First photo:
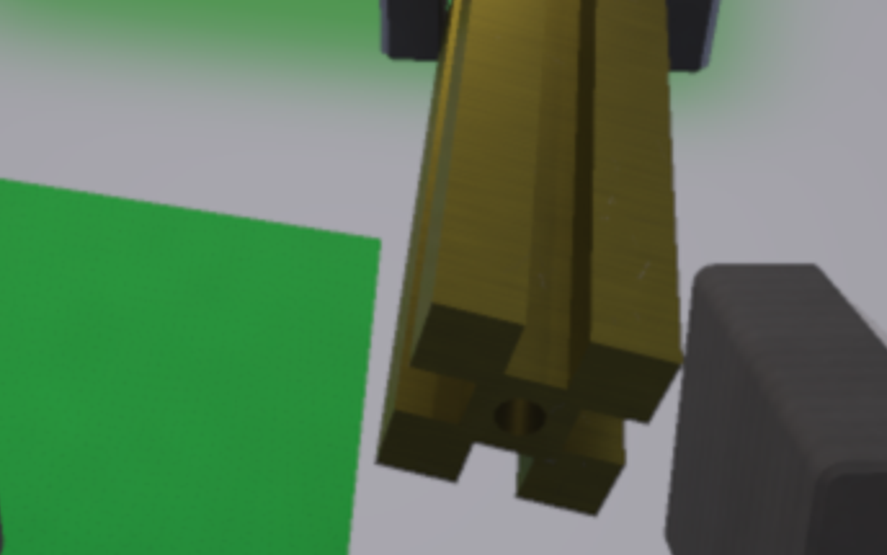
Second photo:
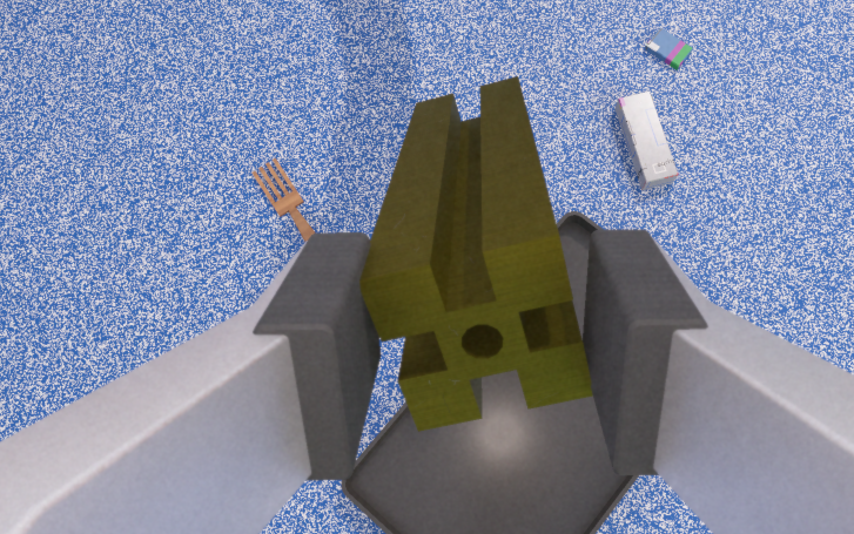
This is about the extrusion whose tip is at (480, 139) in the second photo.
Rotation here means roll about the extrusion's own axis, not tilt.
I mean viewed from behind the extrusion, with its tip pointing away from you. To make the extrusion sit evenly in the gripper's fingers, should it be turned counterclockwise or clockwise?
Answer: clockwise
